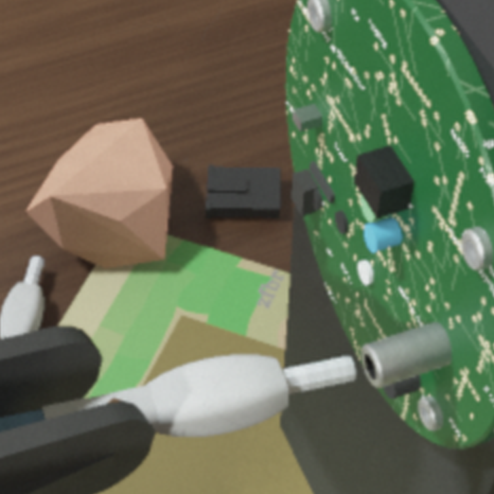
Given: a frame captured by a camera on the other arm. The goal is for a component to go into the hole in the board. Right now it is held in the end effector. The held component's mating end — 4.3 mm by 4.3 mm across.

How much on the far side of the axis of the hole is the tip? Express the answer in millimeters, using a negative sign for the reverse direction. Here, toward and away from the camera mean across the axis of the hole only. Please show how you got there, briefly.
Tip at x=351, y=368, hole at x=370, y=367
Gap along the axis ≈ 4.0 mm
Pushed straight in, it lands at x=371, y=361
Its miss has a component of 2.6 px towards the camera
Scale that way ≈ 1.79 px/mm
Offset = 2.6 / 1.79 = 1.5 mm
Final answer: -1.5
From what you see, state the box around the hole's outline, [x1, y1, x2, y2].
[364, 353, 376, 380]
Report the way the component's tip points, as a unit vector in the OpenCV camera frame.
[0.96, -0.20, 0.17]
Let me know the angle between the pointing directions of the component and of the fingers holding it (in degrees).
21
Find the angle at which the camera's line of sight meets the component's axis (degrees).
73
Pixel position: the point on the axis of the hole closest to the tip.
x=350, y=373
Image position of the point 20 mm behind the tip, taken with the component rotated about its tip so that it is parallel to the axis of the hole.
x=248, y=402
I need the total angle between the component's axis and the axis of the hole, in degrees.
7
